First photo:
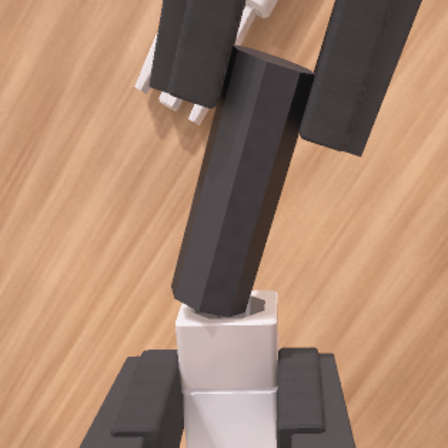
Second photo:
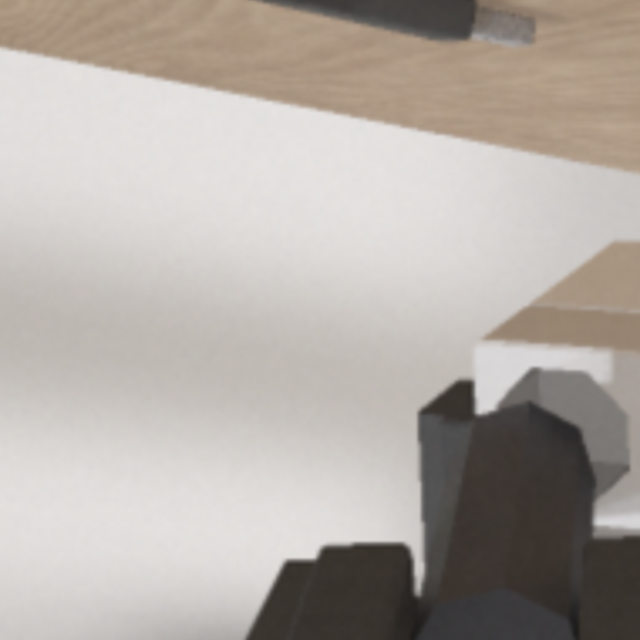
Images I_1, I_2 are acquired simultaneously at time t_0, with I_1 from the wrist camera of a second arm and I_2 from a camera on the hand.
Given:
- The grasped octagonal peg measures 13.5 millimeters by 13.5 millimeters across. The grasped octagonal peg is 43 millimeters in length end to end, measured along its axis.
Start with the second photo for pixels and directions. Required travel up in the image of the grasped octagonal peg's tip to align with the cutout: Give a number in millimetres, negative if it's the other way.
3.0

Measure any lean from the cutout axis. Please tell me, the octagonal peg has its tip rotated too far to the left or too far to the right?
Too far to the left.

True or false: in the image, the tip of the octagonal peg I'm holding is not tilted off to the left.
False
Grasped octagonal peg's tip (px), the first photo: (208, 299)
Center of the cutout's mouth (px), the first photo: (228, 306)
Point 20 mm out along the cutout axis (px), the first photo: (222, 200)
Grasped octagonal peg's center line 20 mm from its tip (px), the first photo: (236, 196)
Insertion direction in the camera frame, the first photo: [0.01, 0.89, 0.46]
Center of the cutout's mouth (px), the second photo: (562, 436)
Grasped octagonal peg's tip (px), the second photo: (522, 470)
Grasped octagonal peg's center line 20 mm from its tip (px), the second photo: (511, 551)
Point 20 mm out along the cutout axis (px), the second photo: (486, 508)
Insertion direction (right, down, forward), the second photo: [0.29, -0.43, 0.85]
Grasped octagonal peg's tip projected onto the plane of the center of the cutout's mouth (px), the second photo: (531, 462)
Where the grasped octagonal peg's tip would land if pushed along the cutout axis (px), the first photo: (209, 311)
